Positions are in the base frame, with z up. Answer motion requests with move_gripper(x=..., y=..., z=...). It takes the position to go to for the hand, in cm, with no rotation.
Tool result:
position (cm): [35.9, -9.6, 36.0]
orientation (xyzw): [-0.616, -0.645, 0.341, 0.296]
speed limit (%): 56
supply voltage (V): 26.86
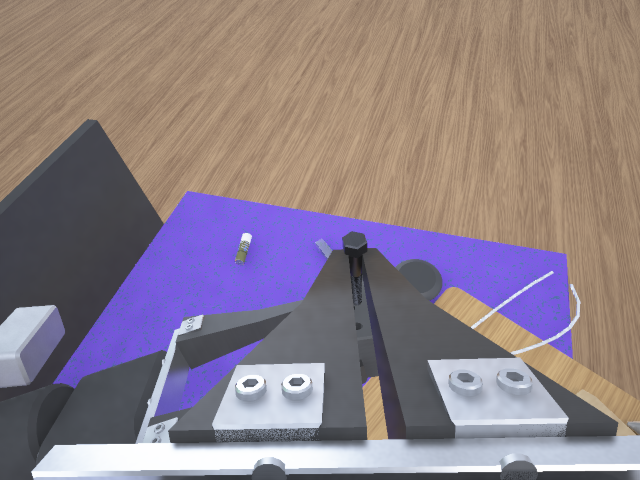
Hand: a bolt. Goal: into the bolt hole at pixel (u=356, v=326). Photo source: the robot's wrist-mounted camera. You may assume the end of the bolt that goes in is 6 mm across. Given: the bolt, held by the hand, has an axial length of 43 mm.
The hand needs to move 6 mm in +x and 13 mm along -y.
move_gripper(x=36.5, y=-10.9, z=36.0)
